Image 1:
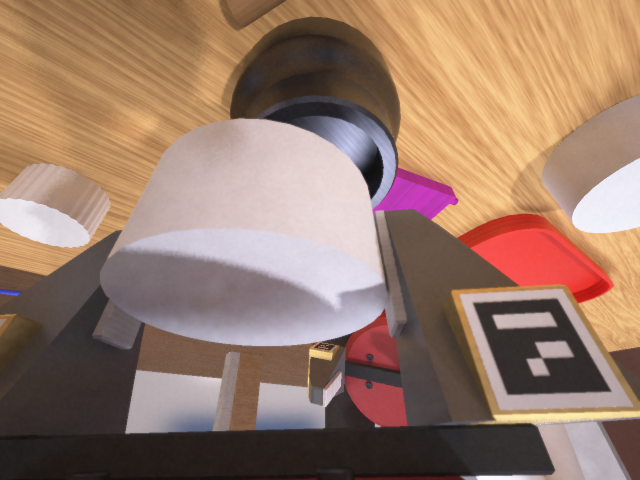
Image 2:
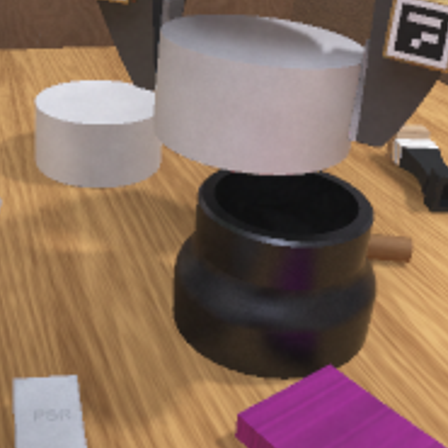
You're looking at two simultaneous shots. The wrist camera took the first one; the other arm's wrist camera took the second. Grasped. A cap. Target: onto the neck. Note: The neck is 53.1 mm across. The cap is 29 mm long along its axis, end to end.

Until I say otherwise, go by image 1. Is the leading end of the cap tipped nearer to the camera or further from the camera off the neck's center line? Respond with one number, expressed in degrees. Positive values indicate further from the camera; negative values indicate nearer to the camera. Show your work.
If it were straight, the cap would be seen about 49° from end-on
It's seen about 49° from end-on
Its back end leans 49 - 49 = 0°
Final answer: 0

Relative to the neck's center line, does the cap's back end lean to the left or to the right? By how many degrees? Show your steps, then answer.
Leading end at [268, 215]
20 mm back along its center line: [260, 276]
If it were straight, that would be at [260, 276]
The difference has a component of 0.0 px to the left
At about 4.15 px/mm, that's 0.0 / 4.15 = 0.0 mm
Its back end leans asin(0.0 / 20) = 0° that way
Final answer: 0 deg
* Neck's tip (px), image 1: [316, 179]
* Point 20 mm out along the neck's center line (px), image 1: [317, 226]
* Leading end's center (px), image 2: [252, 132]
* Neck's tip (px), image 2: [287, 197]
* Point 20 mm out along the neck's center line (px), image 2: [296, 134]
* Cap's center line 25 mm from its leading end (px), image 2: [263, 50]
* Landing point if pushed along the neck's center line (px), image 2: [246, 182]
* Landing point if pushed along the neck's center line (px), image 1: [272, 177]

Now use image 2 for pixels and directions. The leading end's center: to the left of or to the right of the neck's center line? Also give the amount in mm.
Left, 12.7 mm

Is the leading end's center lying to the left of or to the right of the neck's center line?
Left
